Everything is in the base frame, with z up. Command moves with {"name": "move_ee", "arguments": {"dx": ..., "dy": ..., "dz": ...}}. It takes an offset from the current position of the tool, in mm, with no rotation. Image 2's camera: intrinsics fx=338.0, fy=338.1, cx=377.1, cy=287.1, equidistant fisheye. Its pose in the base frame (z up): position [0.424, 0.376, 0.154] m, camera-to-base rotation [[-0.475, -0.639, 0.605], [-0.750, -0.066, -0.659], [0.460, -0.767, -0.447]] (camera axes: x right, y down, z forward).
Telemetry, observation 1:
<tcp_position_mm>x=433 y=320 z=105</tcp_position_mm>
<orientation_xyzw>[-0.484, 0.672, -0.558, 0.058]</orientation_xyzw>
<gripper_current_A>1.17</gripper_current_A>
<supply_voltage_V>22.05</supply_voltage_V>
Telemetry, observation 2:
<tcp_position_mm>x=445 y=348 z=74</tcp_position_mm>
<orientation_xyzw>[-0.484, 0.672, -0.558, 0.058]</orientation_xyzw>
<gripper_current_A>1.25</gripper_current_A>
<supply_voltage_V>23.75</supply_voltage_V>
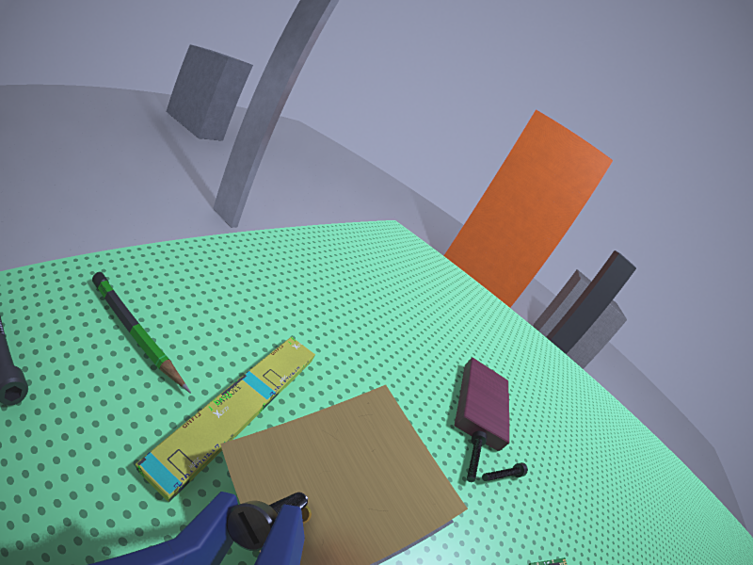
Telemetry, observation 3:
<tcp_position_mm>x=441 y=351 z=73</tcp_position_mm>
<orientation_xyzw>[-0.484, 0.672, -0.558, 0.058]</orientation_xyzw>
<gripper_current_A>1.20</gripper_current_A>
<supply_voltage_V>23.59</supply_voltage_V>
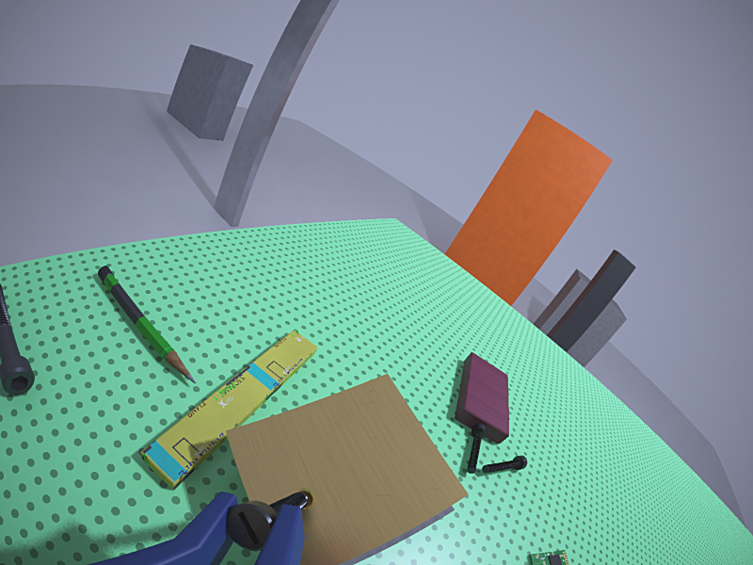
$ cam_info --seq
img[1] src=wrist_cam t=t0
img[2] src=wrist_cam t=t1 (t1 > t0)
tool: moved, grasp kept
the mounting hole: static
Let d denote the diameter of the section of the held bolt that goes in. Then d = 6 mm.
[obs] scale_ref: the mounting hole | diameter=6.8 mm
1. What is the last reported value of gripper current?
1.20 A
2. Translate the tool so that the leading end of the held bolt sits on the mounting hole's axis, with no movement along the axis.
{"name": "move_ee", "arguments": {"dx": 2, "dy": -1, "dz": 1}}
